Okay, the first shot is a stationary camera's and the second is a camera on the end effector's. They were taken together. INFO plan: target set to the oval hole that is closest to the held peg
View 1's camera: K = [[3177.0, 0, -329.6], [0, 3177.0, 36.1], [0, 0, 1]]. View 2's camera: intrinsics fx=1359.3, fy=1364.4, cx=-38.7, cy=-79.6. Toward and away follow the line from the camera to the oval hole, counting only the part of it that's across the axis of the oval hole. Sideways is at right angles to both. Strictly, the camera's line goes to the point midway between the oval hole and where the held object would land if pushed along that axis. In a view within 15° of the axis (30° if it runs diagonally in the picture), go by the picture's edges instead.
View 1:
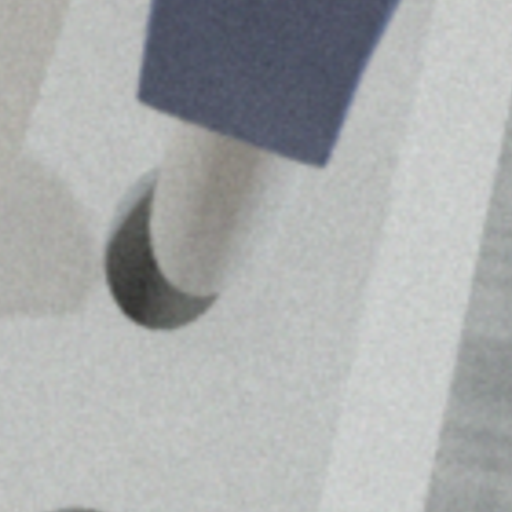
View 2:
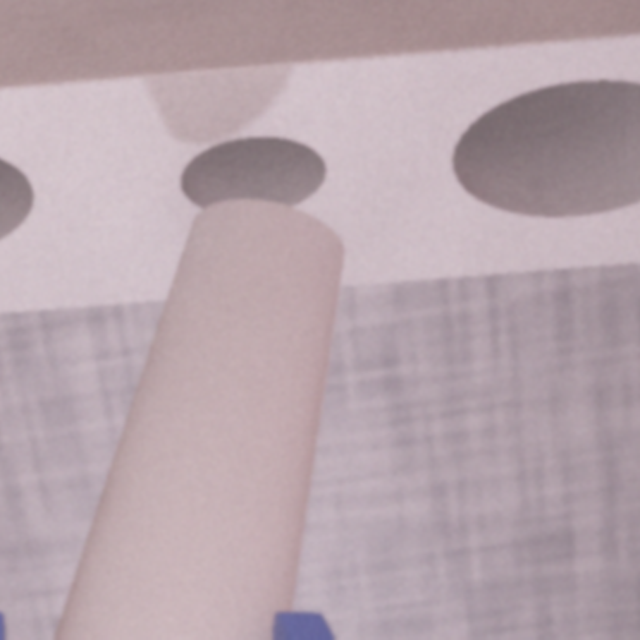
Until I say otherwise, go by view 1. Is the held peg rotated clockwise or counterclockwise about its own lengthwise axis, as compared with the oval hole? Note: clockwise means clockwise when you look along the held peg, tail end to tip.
clockwise

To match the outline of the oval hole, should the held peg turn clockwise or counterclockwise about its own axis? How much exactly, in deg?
5 deg counterclockwise

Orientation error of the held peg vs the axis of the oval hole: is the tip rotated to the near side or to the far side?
far side

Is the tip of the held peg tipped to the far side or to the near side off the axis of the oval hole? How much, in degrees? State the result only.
19 deg to the far side
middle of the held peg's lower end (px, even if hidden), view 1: [222, 199]
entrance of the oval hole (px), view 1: [171, 244]
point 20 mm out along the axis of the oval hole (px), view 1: [208, 112]
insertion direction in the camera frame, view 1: [-0.03, 0.59, 0.80]
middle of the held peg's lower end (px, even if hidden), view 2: [268, 235]
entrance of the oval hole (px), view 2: [253, 176]
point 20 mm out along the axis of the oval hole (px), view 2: [289, 269]
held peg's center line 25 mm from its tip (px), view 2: [236, 369]
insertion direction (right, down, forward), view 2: [0.00, -0.34, 0.94]
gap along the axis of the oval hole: 9 mm
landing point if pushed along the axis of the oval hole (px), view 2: [253, 197]
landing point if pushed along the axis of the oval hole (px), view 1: [205, 253]

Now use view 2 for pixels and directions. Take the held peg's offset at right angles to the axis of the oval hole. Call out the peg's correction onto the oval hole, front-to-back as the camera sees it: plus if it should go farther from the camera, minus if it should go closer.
-3 mm
